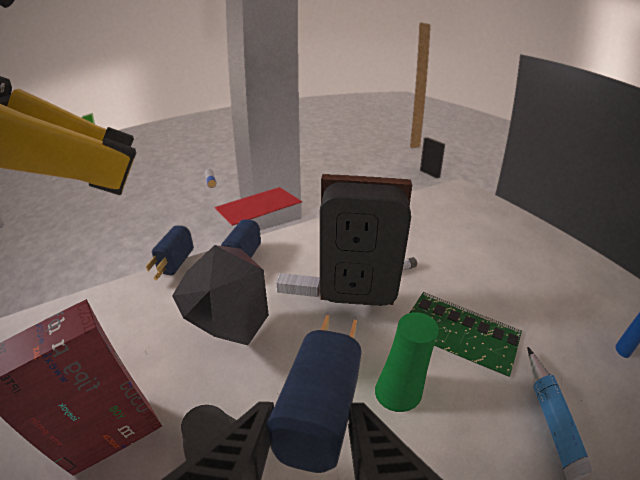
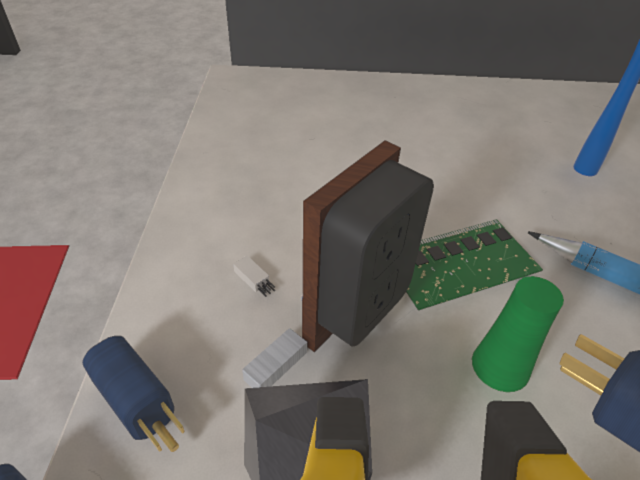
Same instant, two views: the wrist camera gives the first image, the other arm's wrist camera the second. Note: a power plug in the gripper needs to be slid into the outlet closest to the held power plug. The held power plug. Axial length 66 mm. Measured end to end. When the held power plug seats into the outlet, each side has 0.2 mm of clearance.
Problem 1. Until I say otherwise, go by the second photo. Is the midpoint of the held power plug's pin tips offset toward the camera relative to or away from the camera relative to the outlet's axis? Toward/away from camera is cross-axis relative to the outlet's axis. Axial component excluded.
toward

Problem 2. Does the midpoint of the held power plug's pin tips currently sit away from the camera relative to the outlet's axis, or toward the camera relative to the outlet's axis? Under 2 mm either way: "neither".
toward

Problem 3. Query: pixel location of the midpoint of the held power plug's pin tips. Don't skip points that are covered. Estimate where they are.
(566, 356)

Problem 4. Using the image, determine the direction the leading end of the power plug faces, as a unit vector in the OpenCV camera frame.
[-0.68, -0.44, 0.58]

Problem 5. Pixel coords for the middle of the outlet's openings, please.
(391, 247)

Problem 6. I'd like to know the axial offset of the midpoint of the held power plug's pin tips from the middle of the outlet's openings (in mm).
88

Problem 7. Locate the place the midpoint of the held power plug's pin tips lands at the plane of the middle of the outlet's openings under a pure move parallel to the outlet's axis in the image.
(386, 251)

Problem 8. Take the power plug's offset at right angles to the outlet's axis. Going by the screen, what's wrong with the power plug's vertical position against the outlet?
It's low

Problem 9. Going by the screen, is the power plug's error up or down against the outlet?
The error is down on the screen.

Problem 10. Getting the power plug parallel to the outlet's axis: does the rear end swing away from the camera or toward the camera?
away

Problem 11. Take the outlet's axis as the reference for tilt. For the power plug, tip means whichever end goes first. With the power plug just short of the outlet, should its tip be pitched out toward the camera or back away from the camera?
Out toward the camera

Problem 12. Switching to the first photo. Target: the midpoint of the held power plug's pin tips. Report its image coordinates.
(340, 330)

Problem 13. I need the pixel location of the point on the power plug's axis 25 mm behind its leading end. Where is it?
(328, 369)

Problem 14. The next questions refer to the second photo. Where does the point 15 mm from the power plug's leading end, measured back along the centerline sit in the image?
(603, 378)

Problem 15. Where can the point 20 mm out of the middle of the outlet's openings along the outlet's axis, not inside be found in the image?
(426, 267)

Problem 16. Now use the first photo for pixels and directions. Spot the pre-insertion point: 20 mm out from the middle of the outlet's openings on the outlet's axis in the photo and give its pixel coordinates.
(355, 249)

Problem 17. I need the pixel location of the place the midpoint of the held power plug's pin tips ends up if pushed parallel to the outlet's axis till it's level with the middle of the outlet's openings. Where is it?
(350, 232)

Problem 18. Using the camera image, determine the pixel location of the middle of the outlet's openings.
(356, 233)
